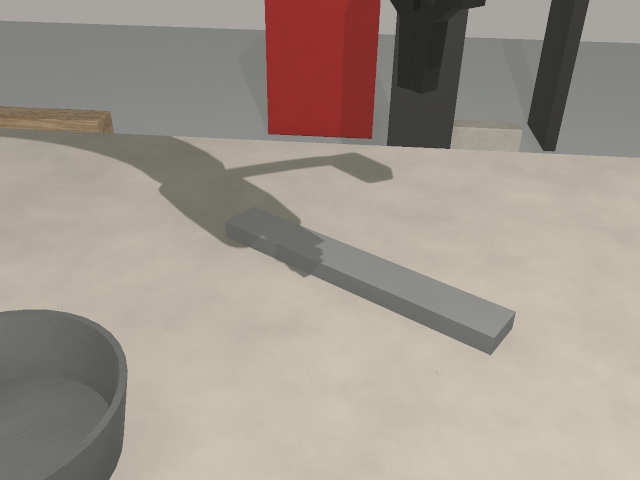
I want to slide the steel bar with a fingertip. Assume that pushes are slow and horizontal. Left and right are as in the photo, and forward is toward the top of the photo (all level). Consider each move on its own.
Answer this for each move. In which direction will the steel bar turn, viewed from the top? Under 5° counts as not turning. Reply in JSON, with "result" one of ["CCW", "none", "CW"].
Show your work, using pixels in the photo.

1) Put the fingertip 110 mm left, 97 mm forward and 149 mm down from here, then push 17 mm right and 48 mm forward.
Center of mass: [354, 269]
Path: [225, 249] to [255, 217]
Looking along the push, its line passes 95 mm left of the center of mass.
Pushing on the left turns it clockwise.
Answer: {"result": "CW"}

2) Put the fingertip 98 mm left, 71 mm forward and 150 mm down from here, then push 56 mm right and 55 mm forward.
Center of mass: [354, 269]
Path: [238, 270] to [321, 231]
Looking along the push, its line passes 55 mm left of the center of mass.
Pushing on the left turns it clockwise.
Answer: {"result": "CW"}
